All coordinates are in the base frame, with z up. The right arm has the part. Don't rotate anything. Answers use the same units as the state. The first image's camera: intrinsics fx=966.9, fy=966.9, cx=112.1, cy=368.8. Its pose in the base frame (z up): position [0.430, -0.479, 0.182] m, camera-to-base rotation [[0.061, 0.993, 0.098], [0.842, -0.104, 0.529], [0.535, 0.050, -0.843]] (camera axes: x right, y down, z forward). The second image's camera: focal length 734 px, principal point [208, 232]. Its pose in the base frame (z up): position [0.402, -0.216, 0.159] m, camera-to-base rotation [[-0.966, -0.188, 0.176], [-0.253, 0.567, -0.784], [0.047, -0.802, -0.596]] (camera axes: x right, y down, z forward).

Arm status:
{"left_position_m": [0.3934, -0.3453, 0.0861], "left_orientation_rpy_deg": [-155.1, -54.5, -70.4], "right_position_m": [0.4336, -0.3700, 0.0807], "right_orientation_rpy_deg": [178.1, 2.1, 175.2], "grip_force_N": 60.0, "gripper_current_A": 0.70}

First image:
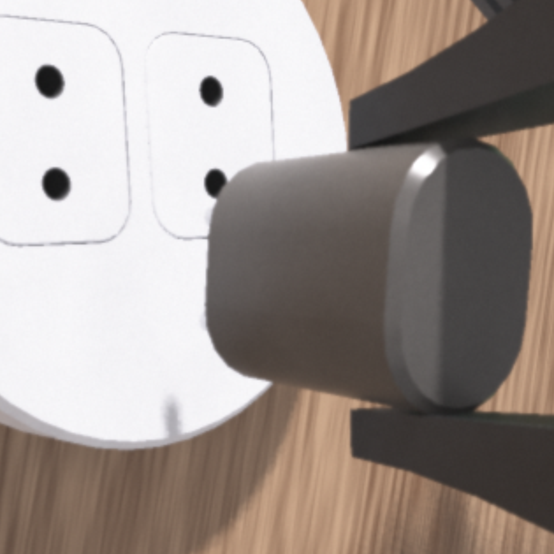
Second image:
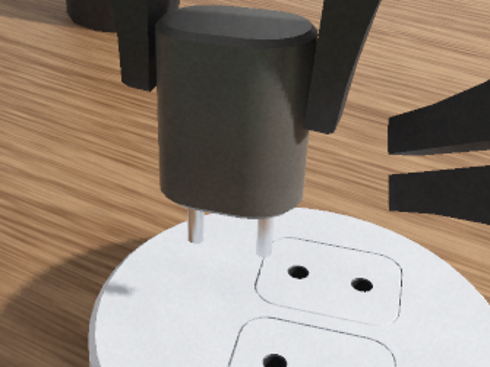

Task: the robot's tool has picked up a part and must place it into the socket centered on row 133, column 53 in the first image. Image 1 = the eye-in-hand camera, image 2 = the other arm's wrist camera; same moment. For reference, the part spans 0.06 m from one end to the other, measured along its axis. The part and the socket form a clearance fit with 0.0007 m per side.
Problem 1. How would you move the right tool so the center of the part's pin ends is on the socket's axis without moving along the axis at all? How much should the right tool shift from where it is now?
[-0.0273, -0.0201, 0.0000]

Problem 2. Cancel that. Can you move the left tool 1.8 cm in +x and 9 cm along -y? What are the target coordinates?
[0.4114, -0.4353, 0.0861]
